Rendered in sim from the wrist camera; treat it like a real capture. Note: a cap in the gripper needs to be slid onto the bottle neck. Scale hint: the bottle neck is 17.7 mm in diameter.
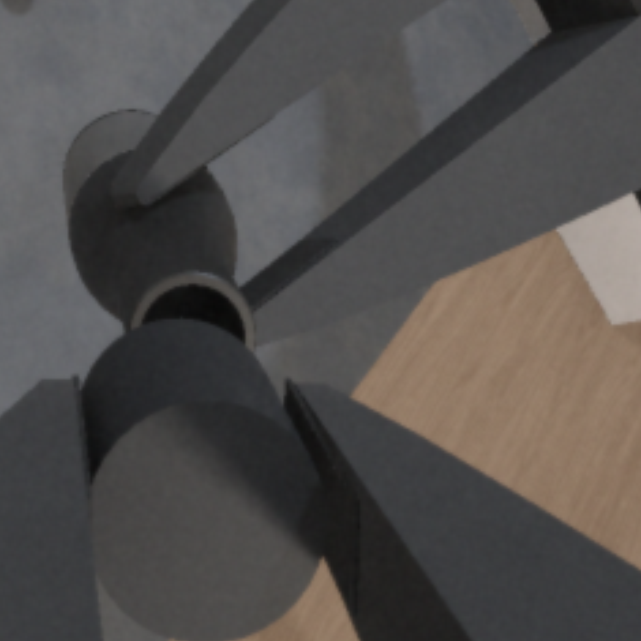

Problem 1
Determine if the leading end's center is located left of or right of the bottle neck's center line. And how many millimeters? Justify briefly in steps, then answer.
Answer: Leading end at [176, 418], bottle neck at [192, 337]
Gap along the axis ≈ 28.1 mm
Pushed straight on, it lands at [153, 338]
Its miss has a component of 37.1 px left
Scale that way ≈ 7.38 px/mm
Offset = 37.1 / 7.38 = 5.0 mm
=> Left, 5.0 mm
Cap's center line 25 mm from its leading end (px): [206, 520]
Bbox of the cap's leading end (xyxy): [76, 318, 275, 518]
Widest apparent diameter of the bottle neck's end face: 131 px
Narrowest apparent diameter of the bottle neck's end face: 129 px
